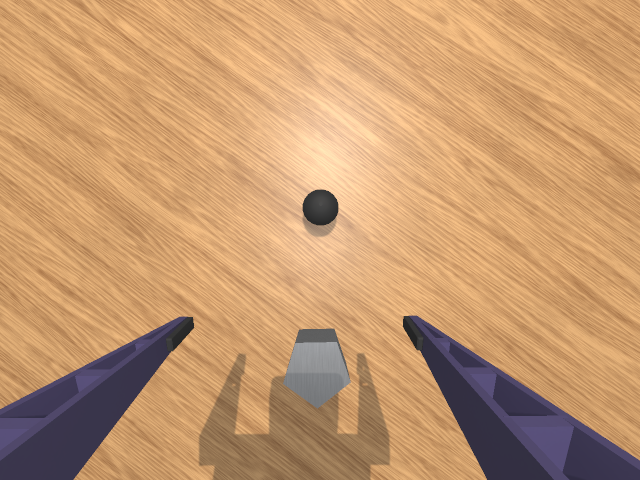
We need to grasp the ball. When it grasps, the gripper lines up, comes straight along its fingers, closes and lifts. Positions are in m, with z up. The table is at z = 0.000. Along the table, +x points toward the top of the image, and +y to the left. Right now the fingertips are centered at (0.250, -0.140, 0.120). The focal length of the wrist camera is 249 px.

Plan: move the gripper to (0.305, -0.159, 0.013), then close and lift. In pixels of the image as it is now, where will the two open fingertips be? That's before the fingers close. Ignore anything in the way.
(277, 227) and (383, 226)

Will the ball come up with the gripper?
No.

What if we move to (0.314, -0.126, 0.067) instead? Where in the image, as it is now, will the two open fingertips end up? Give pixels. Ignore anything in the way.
(214, 205) and (354, 205)

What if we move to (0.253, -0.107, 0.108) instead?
(141, 309) and (329, 308)

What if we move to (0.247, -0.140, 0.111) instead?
(203, 321) and (396, 320)

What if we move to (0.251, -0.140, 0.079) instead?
(227, 302) and (380, 301)

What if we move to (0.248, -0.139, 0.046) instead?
(242, 297) and (368, 296)

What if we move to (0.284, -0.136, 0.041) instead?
(240, 249) and (363, 248)

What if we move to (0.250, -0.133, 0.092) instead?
(207, 308) and (373, 307)

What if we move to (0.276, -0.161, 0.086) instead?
(258, 261) and (417, 260)
